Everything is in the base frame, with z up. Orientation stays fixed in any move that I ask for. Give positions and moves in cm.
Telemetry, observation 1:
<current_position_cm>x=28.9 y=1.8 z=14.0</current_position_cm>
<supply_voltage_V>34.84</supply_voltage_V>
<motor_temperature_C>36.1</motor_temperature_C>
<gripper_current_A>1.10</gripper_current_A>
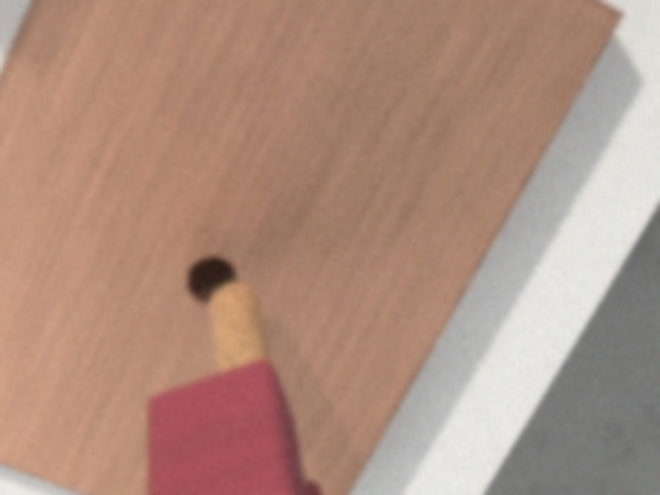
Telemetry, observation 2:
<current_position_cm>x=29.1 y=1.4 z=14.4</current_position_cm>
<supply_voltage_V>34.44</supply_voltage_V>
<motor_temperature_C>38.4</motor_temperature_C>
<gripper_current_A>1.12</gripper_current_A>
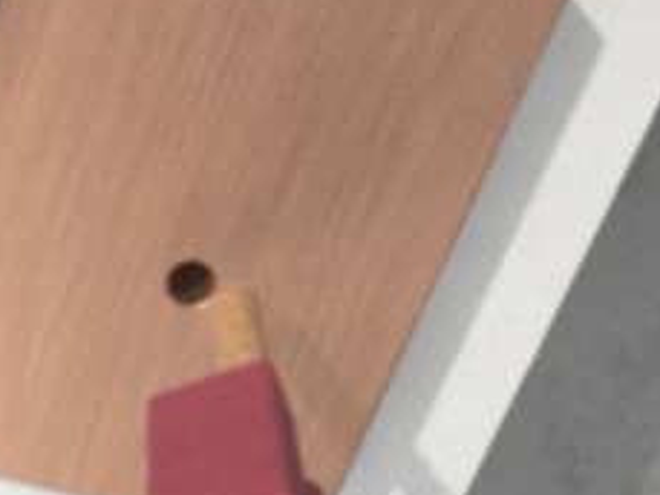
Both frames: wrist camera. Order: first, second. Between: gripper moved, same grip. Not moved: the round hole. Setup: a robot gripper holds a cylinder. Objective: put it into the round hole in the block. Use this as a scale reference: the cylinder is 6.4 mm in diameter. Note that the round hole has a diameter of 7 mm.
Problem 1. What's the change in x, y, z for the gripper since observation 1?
x=0.2 y=-0.4 z=0.4
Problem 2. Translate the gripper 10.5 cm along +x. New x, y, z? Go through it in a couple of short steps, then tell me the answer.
Now at x=29.1 y=1.4 z=14.4
Move by x=10.5 y=0.0 z=0.0
x: 29.1 + 10.5 = 39.6
y: 1.4 + 0.0 = 1.4
z: 14.4 + 0.0 = 14.4
=> x=39.6 y=1.4 z=14.4
